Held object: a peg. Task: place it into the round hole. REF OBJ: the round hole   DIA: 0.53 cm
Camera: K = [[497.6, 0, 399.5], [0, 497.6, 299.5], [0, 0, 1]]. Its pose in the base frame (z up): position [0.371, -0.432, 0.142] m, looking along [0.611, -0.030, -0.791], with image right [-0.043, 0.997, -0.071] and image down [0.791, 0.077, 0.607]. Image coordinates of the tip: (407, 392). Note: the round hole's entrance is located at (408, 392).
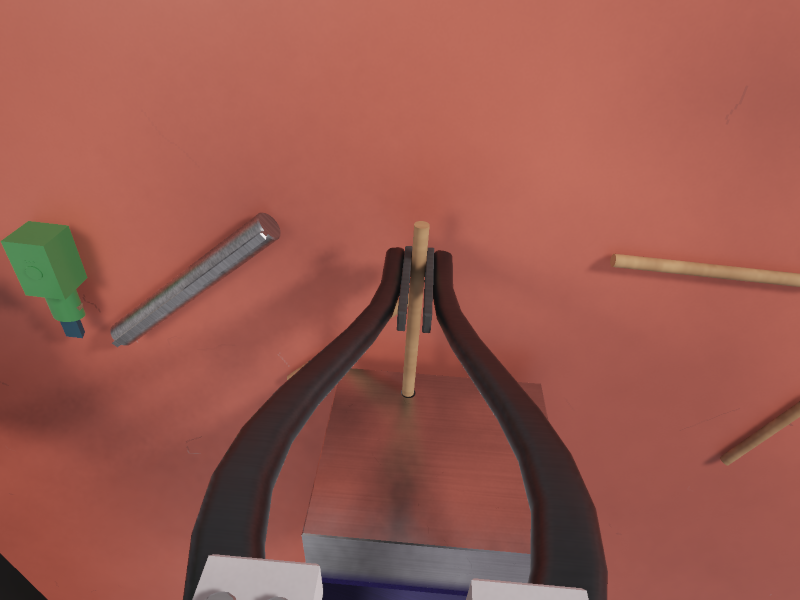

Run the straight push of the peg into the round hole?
Yes. It's lined up and straight, so push it straight in.
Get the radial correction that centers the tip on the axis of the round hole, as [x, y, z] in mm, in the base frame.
[0.0, 0.2, 0.1]
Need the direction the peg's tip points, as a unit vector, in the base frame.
[1.00, 0.00, 0.00]
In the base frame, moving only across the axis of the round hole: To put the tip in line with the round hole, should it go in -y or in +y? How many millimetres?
+y, 0.2 mm
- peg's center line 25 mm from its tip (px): (412, 341)
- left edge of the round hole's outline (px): (401, 392)
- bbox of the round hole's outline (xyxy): [401, 387, 415, 398]
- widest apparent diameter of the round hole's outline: 14 px
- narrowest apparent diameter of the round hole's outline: 11 px
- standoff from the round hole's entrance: 0.2 mm
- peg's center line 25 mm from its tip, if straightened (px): (411, 341)
